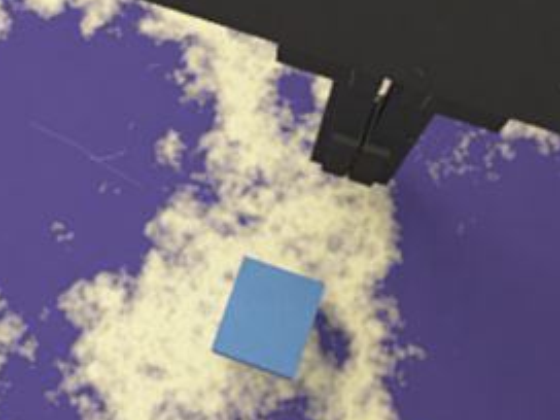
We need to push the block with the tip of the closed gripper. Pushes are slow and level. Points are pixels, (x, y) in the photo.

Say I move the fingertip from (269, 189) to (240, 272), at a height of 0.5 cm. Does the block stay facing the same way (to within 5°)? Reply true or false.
false
